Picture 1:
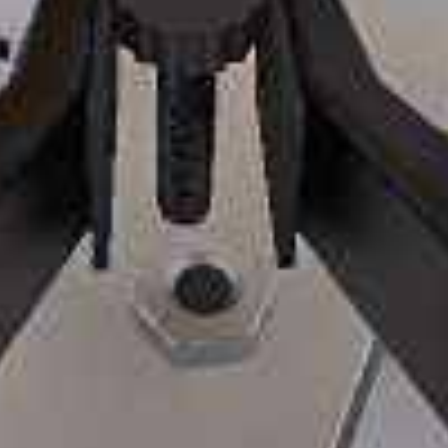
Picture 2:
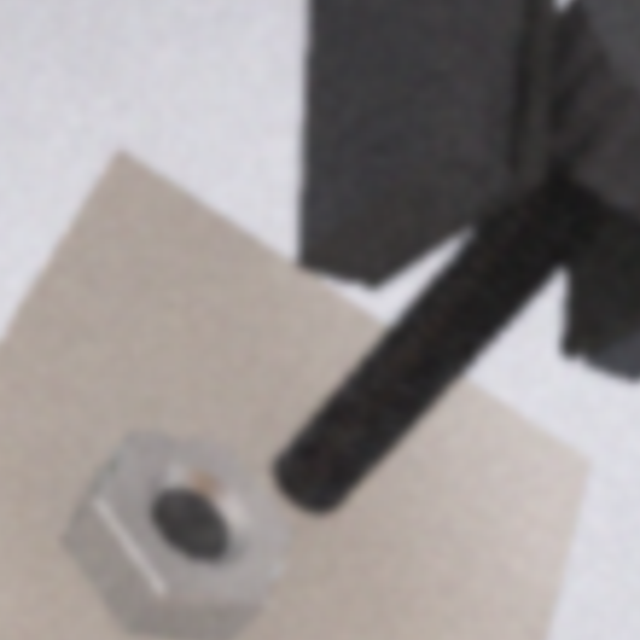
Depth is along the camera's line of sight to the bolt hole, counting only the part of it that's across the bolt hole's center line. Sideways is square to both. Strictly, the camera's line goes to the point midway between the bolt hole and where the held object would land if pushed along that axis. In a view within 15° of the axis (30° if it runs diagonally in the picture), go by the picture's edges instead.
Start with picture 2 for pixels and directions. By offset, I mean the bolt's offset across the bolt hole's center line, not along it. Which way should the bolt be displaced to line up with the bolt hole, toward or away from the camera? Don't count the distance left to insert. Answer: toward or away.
away
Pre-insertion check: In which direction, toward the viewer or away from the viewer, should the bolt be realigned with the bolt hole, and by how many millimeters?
Away from the viewer, 1.9 mm
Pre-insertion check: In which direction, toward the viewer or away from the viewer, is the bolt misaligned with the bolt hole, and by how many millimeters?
Toward the viewer, 1.9 mm
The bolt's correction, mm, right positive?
-4.2 mm
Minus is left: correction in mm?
-4.2 mm
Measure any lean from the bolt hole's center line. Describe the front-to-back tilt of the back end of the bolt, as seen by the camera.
Leaning away from the camera
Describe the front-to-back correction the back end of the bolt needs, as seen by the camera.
Leaning toward the camera
